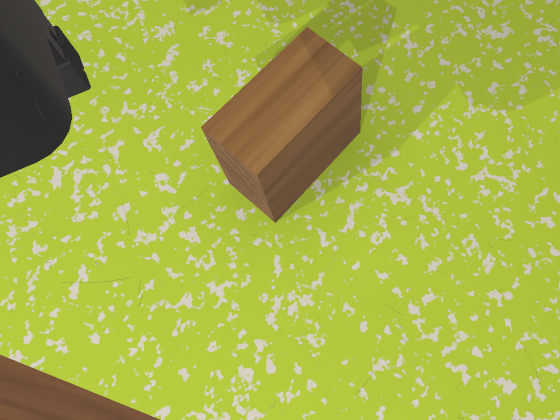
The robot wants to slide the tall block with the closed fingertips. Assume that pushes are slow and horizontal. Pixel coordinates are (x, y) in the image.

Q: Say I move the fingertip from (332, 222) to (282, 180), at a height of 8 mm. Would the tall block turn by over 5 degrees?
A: Yes.
